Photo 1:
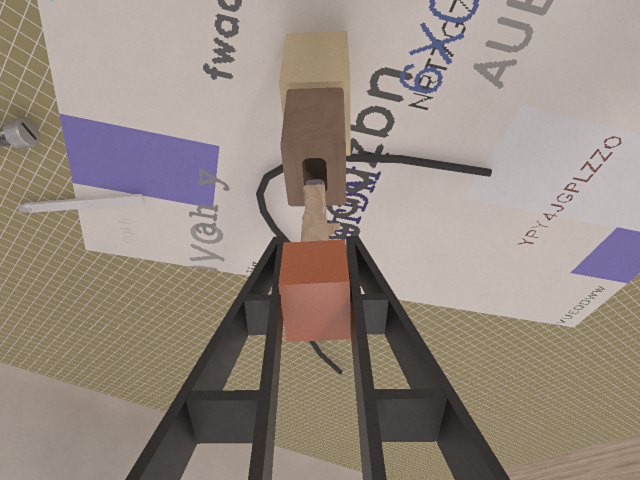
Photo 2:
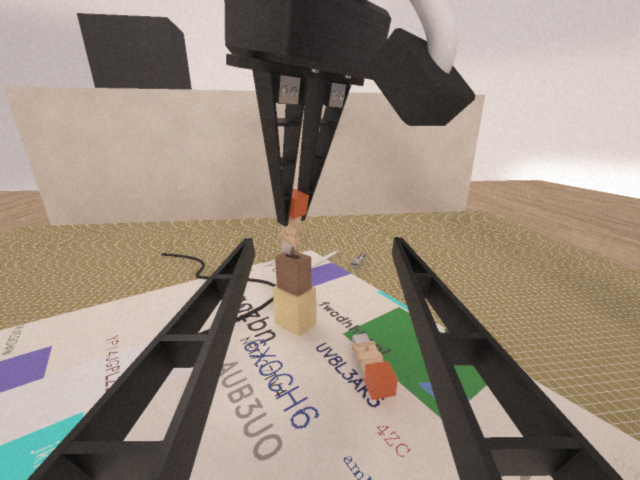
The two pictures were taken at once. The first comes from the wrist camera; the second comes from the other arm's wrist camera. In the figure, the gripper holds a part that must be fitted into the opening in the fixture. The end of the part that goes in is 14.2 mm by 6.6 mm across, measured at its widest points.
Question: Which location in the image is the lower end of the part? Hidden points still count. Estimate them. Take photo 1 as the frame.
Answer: [316, 196]
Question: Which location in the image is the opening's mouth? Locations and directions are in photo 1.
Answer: [315, 176]
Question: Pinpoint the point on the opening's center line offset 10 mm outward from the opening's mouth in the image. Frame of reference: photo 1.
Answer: [314, 195]
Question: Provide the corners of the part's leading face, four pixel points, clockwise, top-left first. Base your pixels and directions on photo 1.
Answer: [305, 180], [323, 179], [325, 211], [308, 212]
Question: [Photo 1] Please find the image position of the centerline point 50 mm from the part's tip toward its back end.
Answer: [316, 284]
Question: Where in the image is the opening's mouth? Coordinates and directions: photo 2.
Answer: [293, 256]
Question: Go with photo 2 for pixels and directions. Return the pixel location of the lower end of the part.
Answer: [287, 251]
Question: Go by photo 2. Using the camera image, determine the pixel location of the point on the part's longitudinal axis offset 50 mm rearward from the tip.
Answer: [292, 205]
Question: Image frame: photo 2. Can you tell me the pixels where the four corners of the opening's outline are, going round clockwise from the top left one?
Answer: [284, 255], [290, 252], [302, 256], [295, 259]
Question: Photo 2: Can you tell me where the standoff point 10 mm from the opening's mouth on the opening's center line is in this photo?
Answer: [292, 246]
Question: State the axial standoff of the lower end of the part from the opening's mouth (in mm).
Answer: 3 mm
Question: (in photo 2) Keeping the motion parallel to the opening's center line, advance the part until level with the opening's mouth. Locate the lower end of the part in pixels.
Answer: [287, 254]
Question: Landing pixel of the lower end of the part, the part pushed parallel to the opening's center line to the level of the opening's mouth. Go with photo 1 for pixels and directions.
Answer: [316, 191]
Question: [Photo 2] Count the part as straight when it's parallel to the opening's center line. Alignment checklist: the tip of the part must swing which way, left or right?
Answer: right
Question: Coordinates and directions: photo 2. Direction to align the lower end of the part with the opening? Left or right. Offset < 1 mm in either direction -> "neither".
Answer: right
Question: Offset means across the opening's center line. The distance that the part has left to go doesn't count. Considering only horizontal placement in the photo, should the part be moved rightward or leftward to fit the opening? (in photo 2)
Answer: It should be moved rightward.
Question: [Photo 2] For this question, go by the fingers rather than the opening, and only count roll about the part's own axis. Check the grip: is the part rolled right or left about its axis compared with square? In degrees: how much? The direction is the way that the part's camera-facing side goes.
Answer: right, 4°
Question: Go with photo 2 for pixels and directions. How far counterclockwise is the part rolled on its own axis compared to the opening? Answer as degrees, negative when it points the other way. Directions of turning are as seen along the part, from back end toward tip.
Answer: 1
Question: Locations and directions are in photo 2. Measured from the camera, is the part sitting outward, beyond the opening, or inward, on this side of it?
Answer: Outward
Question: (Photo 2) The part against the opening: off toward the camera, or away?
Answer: away
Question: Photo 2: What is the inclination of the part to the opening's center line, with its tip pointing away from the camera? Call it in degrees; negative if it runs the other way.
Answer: 11
